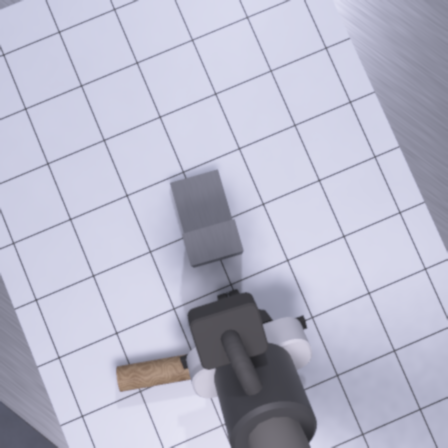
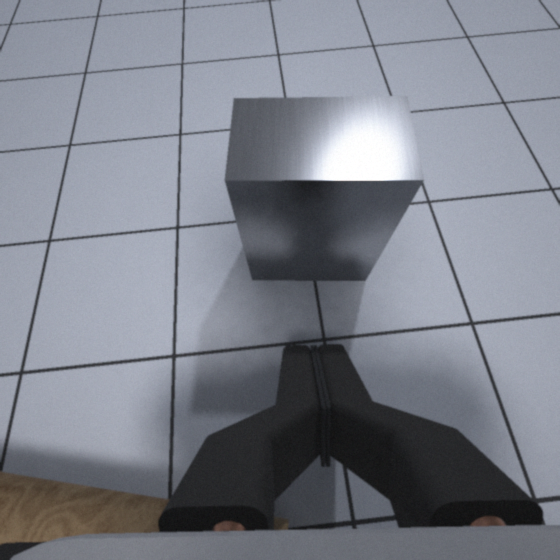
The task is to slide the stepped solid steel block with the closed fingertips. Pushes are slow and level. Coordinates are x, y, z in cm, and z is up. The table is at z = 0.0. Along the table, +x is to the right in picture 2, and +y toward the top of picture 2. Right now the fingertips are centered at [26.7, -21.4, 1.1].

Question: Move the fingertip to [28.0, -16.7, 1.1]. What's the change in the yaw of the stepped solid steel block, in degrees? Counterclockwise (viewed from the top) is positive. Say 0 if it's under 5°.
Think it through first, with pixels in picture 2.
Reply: The push goes from [313, 368] to [342, 241].
In picture 2, it goes mostly up.
The center of mass is at [311, 195]. Projected to the push's height, it's at [309, 216].
The push's line passes right of the center of mass.
Pushing up, right of the center of mass, turns it counterclockwise.
Answer: 11
